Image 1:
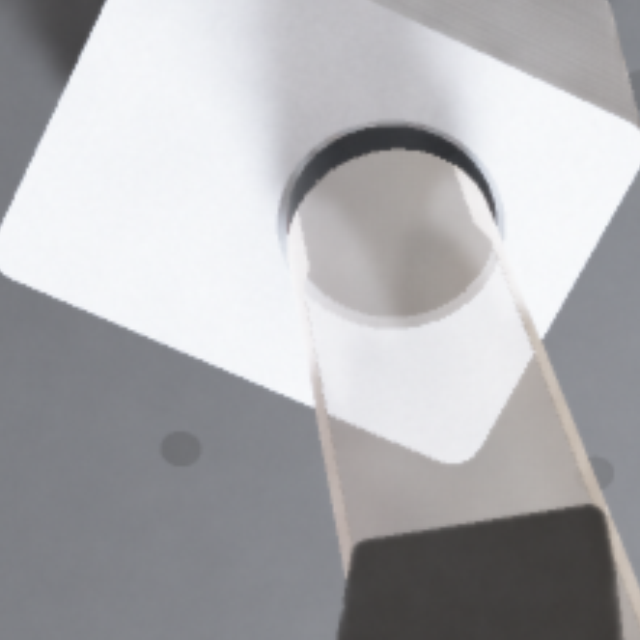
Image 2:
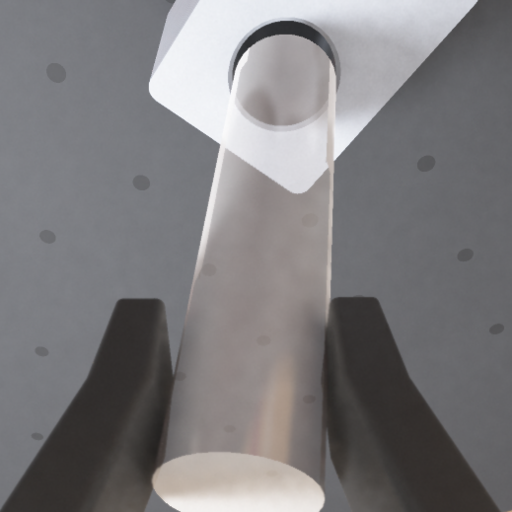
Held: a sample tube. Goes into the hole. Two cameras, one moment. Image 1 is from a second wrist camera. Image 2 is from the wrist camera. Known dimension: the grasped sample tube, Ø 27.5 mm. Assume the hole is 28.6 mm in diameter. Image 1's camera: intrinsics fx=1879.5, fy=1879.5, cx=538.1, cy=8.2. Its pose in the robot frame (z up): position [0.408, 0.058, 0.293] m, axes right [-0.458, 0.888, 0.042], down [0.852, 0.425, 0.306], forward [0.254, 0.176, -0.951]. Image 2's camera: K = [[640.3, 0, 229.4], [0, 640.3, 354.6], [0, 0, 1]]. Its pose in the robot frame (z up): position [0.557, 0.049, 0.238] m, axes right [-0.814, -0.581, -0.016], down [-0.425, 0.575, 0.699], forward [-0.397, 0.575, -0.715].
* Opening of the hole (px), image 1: (391, 226)
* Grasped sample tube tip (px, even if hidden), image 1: (390, 238)
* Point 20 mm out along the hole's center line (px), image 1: (386, 293)
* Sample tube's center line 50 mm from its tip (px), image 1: (452, 458)
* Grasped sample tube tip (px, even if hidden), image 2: (284, 83)
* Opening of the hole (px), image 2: (284, 77)
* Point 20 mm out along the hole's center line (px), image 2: (287, 108)
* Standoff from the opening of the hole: 3.9 mm
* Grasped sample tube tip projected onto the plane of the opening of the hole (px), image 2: (284, 77)
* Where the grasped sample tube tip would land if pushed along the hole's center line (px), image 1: (391, 226)

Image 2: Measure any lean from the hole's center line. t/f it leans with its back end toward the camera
false

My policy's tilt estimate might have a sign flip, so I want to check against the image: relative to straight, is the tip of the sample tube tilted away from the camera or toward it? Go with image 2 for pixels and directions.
The tip is tilted toward the camera.

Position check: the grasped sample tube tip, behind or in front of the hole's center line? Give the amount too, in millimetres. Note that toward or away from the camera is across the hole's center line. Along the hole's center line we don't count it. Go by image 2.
In front, 0.1 mm

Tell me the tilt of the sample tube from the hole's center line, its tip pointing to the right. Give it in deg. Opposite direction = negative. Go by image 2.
7

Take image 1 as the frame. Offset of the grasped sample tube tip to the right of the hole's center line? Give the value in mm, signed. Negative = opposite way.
-0.1

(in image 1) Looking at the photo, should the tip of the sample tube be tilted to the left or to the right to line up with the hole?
To the right.

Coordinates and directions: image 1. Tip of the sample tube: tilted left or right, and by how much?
Left by 10°
